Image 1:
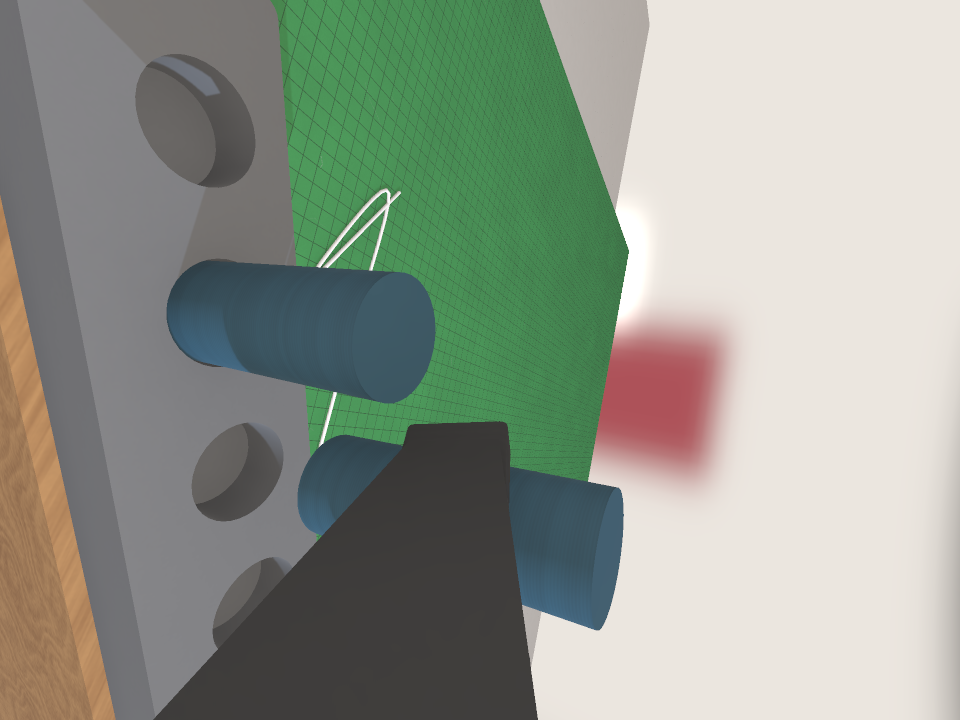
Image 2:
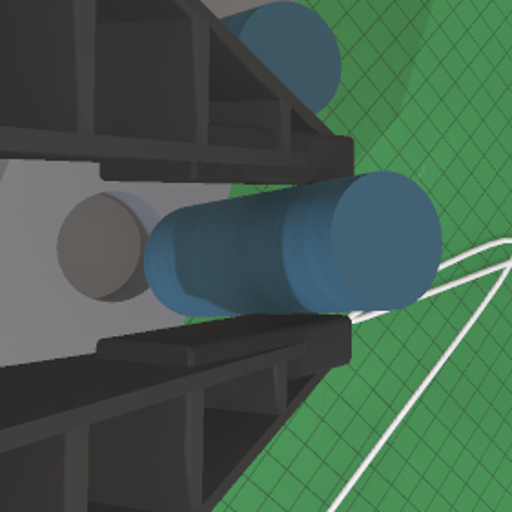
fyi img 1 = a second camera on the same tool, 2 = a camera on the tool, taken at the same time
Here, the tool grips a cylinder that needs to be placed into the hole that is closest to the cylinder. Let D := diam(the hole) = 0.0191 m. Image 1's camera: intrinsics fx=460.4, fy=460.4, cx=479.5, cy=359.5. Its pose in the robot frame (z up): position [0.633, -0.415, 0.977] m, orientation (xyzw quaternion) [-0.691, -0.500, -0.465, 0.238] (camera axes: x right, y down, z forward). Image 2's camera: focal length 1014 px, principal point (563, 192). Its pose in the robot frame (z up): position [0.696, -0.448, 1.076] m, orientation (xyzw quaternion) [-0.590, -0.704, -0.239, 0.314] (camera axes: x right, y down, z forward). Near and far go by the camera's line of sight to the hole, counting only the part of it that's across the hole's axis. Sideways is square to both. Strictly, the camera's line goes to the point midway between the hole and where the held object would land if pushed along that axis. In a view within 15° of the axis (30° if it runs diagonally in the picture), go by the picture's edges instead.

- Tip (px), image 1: (337, 483)
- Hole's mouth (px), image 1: (241, 471)
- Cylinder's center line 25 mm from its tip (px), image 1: (451, 513)
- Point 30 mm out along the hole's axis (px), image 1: (360, 516)
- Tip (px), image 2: (198, 261)
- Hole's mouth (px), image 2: (114, 246)
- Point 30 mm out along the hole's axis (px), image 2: (197, 246)
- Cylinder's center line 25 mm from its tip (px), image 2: (282, 251)
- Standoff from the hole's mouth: 18.8 mm
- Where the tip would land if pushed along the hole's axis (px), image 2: (147, 259)
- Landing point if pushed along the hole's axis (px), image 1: (269, 460)
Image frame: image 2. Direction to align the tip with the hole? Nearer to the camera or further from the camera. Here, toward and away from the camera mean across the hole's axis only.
Nearer
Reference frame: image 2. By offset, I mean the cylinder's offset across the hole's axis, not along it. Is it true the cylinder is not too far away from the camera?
No
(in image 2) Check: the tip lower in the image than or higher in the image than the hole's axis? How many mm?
2.2 mm lower
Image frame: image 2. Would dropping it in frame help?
No
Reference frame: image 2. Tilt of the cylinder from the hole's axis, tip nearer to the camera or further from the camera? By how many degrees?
1° nearer
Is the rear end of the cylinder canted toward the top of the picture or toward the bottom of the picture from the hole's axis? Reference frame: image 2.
Up
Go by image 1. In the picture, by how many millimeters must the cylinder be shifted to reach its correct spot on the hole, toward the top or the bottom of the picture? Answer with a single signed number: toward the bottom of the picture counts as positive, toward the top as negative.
+3.7 mm
